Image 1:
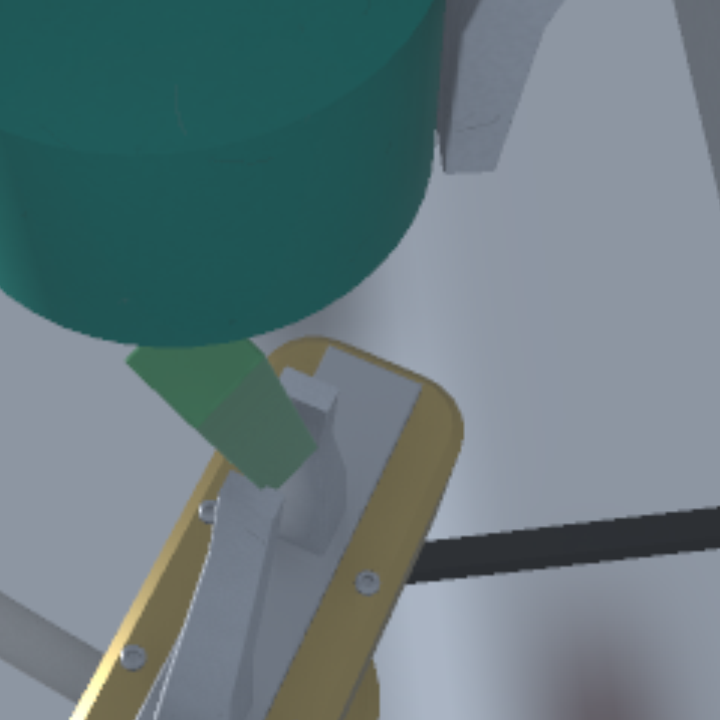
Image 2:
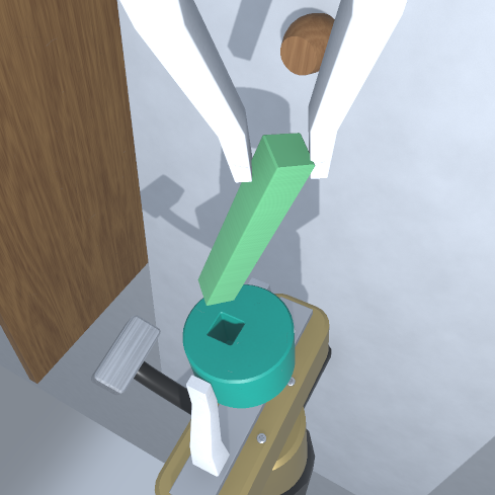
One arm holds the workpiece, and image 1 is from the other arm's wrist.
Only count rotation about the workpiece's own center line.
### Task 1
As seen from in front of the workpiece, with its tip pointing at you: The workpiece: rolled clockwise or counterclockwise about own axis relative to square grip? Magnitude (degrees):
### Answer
clockwise, 20 deg
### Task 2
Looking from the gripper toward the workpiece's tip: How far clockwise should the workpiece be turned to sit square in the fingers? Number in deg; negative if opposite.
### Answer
+20
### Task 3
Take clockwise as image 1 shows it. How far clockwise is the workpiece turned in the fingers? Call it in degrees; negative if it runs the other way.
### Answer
+20
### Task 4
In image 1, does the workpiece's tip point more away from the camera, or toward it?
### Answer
toward
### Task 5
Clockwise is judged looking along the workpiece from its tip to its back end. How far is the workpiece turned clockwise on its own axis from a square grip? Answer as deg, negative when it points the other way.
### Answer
+20
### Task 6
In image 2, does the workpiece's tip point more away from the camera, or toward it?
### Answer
away
